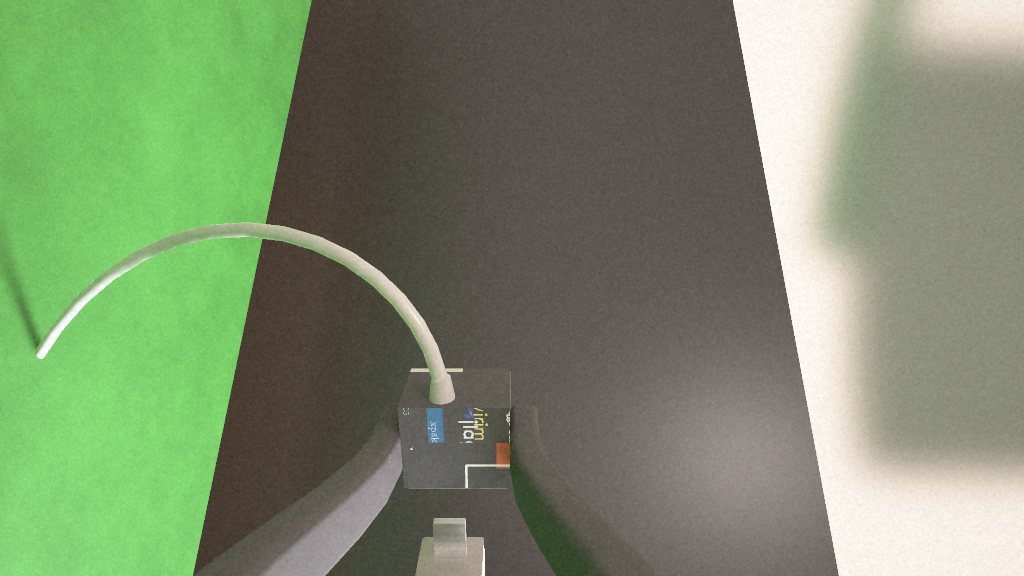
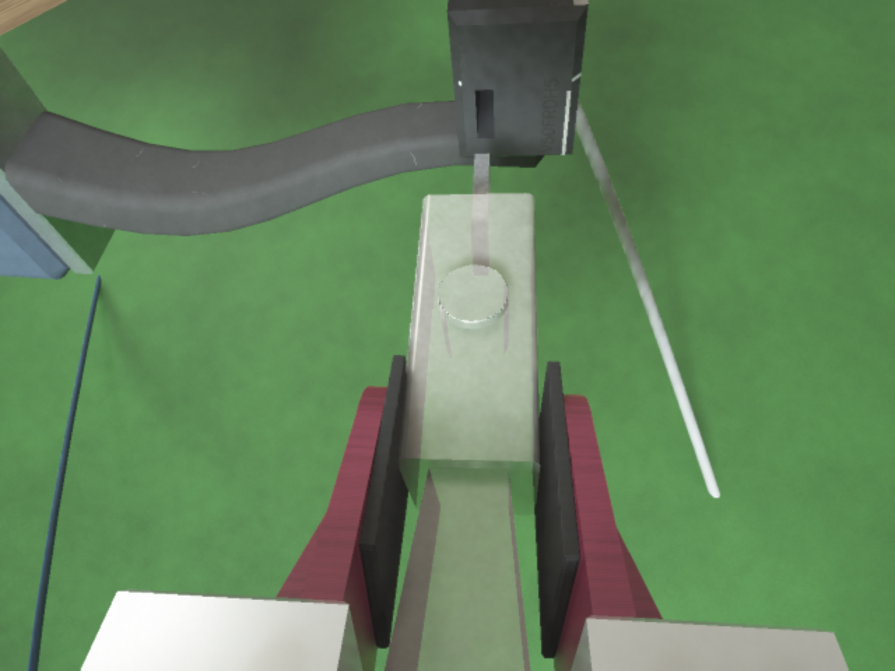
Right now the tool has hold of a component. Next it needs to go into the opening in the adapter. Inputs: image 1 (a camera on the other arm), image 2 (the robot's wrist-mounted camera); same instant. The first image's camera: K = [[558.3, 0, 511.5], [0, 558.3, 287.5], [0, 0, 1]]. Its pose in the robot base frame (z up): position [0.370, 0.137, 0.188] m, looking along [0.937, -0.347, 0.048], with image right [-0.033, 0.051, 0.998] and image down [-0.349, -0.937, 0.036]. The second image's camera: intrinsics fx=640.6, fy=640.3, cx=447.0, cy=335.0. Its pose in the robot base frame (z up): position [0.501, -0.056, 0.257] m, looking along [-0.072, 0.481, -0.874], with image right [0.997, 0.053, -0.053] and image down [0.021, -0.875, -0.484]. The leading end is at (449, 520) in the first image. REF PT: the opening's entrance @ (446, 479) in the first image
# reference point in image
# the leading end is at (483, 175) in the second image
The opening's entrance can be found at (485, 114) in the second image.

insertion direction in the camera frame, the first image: [0.00, -0.94, -0.35]
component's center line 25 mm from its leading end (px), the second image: (478, 304)
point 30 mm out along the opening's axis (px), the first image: (450, 561)
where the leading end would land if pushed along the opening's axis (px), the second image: (485, 113)
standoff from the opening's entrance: 15 mm

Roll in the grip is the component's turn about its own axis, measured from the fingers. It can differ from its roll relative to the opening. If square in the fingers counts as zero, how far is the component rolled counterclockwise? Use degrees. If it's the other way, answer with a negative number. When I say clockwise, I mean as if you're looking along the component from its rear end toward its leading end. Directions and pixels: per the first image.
4
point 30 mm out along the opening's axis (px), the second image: (480, 251)

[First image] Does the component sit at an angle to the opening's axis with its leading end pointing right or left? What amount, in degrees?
0°
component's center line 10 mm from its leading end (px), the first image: (450, 547)
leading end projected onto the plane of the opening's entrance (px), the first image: (447, 479)
